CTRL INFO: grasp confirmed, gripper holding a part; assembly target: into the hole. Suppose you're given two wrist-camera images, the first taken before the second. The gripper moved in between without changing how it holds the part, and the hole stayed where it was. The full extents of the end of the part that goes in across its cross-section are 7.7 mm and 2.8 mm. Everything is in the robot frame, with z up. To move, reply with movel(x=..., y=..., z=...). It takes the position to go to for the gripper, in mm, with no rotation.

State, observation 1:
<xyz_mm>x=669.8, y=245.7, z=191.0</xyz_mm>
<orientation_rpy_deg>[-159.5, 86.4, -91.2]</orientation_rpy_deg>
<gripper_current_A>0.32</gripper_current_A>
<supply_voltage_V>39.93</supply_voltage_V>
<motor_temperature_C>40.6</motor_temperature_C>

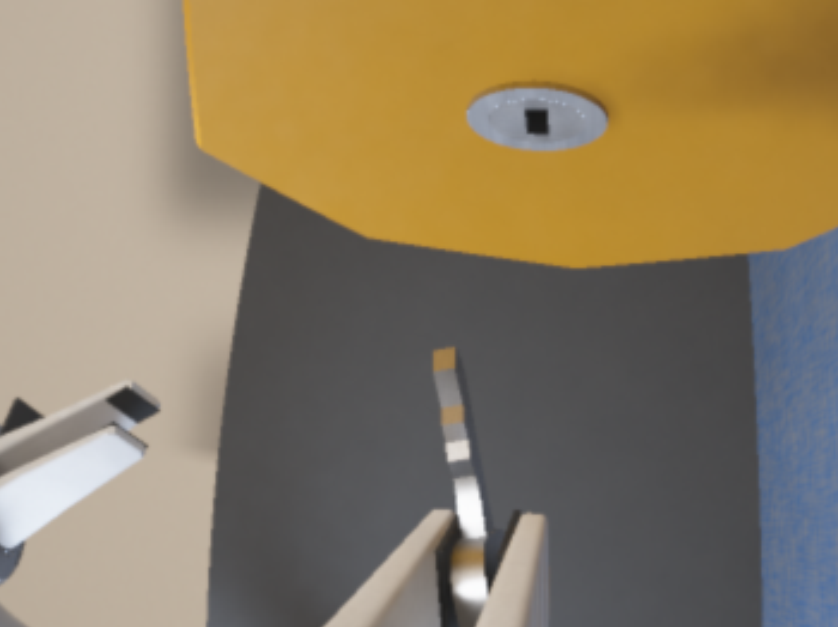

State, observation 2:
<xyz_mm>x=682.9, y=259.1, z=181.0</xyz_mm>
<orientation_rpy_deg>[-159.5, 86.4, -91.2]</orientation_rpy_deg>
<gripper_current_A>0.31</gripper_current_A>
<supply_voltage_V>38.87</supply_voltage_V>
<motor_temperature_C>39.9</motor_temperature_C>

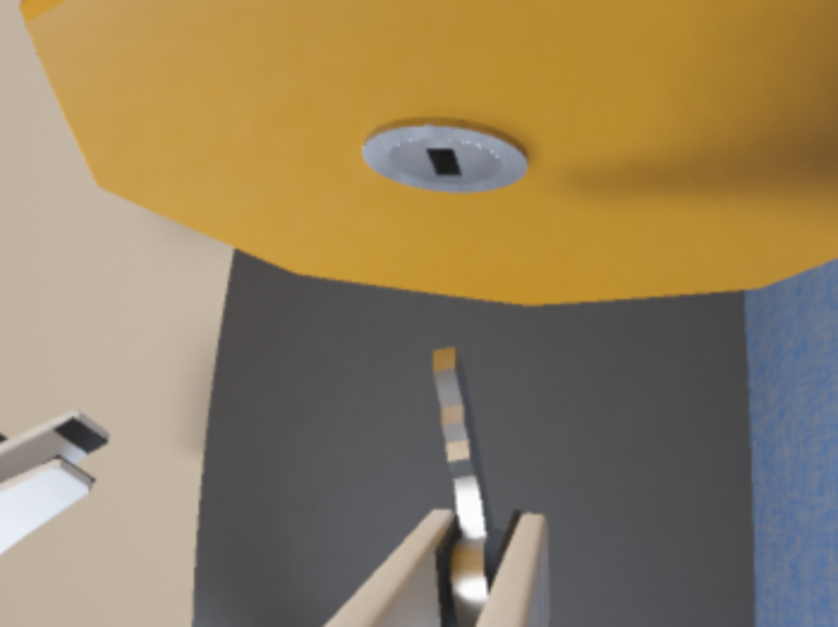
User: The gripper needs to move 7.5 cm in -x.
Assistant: movel(x=607.9, y=259.1, z=181.0)
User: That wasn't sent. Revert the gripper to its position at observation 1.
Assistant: movel(x=669.8, y=245.7, z=191.0)
